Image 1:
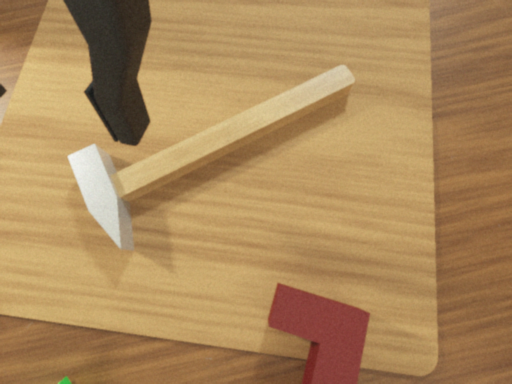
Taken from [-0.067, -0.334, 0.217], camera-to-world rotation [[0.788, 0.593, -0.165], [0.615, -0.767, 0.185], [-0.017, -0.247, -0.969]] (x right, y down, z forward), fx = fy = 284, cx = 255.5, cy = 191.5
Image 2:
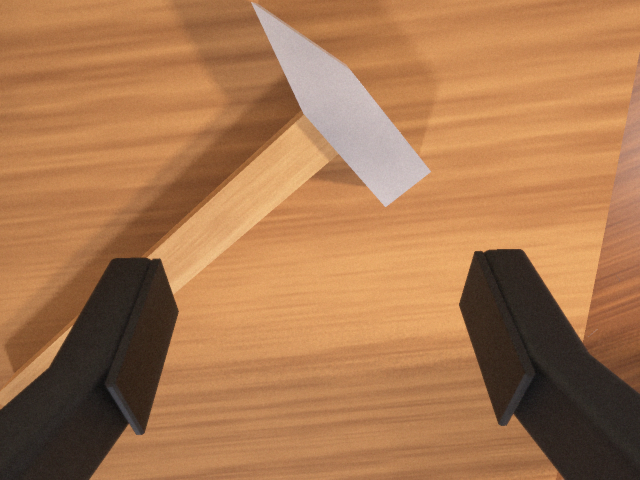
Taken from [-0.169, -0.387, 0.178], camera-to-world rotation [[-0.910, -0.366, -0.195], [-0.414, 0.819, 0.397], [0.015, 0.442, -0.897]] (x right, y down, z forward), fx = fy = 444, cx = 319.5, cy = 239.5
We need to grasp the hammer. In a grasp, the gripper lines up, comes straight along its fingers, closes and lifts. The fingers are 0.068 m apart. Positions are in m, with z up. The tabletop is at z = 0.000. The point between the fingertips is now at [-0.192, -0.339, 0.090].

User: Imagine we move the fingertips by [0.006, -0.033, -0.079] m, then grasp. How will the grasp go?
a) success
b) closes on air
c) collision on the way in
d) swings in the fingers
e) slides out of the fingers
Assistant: a

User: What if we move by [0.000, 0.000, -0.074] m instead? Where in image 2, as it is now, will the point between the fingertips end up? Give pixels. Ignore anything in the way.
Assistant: [316, 179]

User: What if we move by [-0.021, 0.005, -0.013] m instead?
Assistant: [380, 297]
